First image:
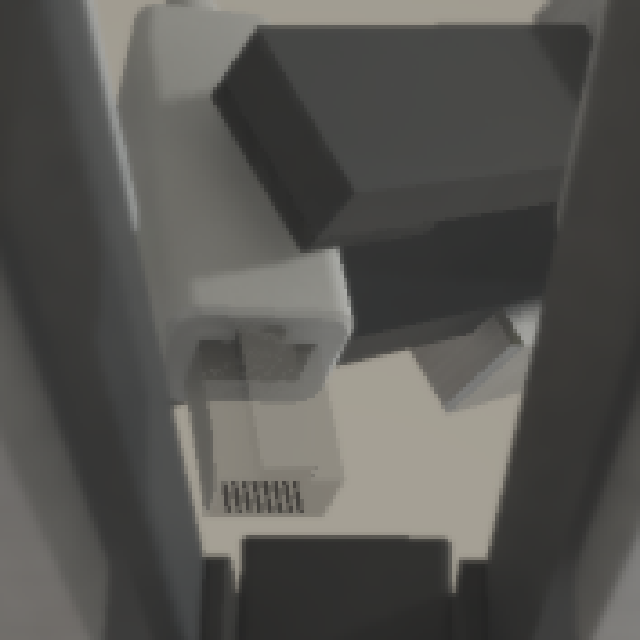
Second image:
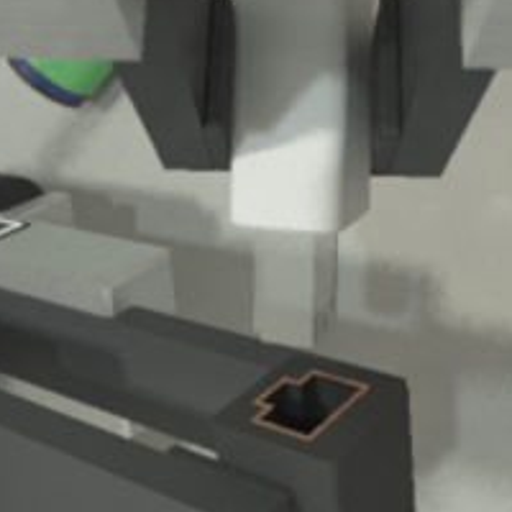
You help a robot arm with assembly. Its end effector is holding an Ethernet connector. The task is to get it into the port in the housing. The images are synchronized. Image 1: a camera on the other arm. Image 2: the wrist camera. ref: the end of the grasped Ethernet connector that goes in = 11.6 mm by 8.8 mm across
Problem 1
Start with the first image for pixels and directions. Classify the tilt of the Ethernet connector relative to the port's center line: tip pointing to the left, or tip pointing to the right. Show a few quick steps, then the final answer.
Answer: Tip at (274, 500)
50 mm back along its center line: (200, 76)
If it were straight, that would be at (290, 73)
The difference has a component of 89.4 px to the left
At about 9.66 px/mm, that's 89.4 / 9.66 = 9.3 mm
Its tail end leans asin(9.3 / 50) = 11° that way, so its tip points to the right
Answer: Right
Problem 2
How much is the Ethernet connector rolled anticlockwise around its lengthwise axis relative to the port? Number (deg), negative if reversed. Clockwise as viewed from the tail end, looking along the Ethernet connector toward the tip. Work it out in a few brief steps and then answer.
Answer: Across its tip, its midline runs from (212, 500) to (335, 500)
Matched to the port, that would run from (211, 510) to (337, 490)
So it's rolled about 17° anticlockwise
Answer: 17
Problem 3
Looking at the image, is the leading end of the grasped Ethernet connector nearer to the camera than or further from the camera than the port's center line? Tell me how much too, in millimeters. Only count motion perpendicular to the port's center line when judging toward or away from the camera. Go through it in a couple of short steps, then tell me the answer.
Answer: The first image: tip at (274, 500), port at (345, 579)
The second image: tip at (300, 332), port at (311, 403)
Let g be the gap along the axis, d the offset away from the first image's camera, and s the offset to the right in the first image
s ≈ -6.7 mm
In the first image it looks 7.1 mm out along the axis: 0.9 g - 0.43 d - 0.01 s = 7.1
In the second image it looks -0.7 mm across the axis (right is positive): 0.83 d - 0.56 s = -0.7
Solving: g = 5.3 mm, d = -5.4 mm
Answer: 5.4 mm nearer
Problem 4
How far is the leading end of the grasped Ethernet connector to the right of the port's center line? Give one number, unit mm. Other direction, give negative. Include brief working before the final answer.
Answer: Tip at (274, 500), port at (345, 579)
Gap along the axis ≈ 5.2 mm
Pushed straight in, it lands at (273, 551)
Its miss has a component of 73.4 px to the left
Scale that way ≈ 10.95 px/mm
Offset = 73.4 / 10.95 = 6.7 mm
Answer: -6.7
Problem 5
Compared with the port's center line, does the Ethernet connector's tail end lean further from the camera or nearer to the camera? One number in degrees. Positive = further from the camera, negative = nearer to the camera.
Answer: 0
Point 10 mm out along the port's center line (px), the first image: (347, 485)
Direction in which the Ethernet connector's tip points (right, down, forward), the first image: [0.17, 0.92, -0.34]
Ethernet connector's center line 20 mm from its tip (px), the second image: (303, 180)
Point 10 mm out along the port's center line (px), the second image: (305, 328)
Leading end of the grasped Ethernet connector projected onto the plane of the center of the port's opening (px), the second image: (303, 368)
